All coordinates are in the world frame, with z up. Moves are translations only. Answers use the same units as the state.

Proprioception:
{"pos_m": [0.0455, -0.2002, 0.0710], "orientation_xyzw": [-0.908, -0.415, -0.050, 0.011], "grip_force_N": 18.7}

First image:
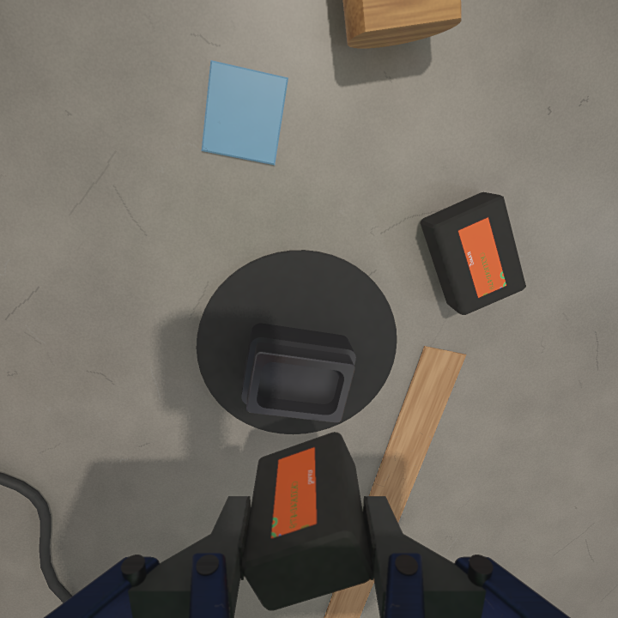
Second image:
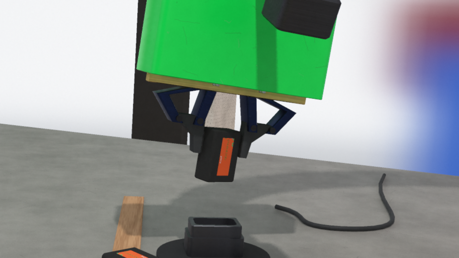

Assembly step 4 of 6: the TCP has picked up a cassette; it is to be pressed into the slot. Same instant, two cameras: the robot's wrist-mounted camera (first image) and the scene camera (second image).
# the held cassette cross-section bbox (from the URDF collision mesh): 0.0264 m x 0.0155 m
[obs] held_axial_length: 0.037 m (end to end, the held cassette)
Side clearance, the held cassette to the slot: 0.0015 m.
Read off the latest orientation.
[-0.908, -0.415, -0.050, 0.011]
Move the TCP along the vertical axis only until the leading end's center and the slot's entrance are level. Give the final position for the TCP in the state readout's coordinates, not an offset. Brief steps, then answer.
Now at [0.0455, -0.2002, 0.0710]
Move by [0.0000, 0.0000, -0.0282]
x: 0.0455 + 0.0000 = 0.0455
y: -0.2002 + 0.0000 = -0.2002
z: 0.0710 - 0.0282 = 0.0428
So: [0.0455, -0.2002, 0.0428]
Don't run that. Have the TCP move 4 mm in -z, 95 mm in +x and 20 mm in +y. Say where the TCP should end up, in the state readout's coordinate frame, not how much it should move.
[0.1405, -0.1802, 0.0670]
